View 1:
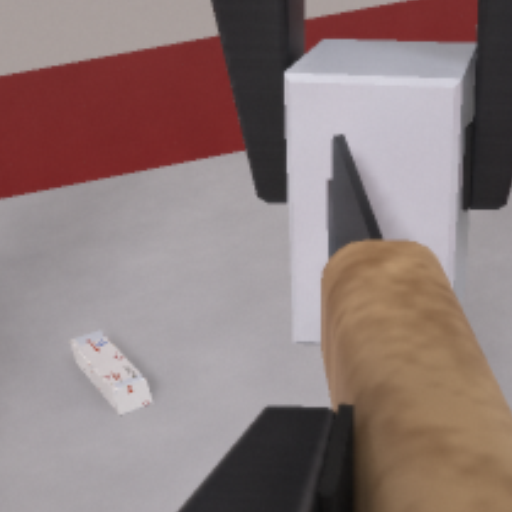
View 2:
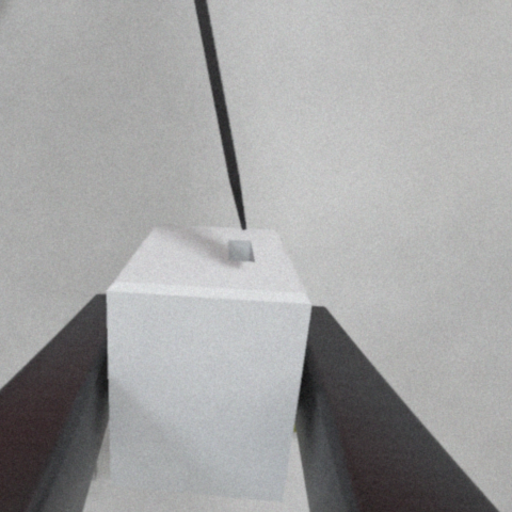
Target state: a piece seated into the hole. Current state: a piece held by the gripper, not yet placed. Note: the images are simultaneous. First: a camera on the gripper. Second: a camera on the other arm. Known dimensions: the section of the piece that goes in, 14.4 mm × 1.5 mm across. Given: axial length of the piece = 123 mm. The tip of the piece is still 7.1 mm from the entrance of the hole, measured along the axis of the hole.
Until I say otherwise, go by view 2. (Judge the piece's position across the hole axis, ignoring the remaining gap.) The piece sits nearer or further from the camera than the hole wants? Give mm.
Nearer, 13 mm.
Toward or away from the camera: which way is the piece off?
Toward the camera
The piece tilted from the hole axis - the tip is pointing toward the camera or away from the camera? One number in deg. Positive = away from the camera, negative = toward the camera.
-1
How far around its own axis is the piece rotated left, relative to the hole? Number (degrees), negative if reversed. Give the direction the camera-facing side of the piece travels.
1
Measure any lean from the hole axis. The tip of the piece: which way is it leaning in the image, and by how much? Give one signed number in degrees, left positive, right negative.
-16°
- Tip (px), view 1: (334, 165)
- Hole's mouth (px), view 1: (340, 228)
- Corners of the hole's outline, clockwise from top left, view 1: (326, 178), (353, 180), (354, 276), (328, 275)
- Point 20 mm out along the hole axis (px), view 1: (319, 266)
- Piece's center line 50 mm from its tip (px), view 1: (370, 277)
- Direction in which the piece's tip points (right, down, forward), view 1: [-0.13, -0.52, 0.84]
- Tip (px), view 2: (244, 225)
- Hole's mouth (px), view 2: (240, 249)
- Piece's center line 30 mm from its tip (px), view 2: (205, 21)
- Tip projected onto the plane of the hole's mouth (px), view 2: (240, 267)
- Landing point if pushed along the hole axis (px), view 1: (341, 155)
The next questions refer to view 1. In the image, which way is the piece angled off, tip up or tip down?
Tip up
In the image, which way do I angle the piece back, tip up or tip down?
Tip down
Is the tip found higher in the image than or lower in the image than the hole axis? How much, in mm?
Higher, 13 mm
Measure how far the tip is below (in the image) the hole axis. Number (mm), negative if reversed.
-13
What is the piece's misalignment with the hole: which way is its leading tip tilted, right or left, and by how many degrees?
Left, 16 degrees
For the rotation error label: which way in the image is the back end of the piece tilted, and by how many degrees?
Right, 16°
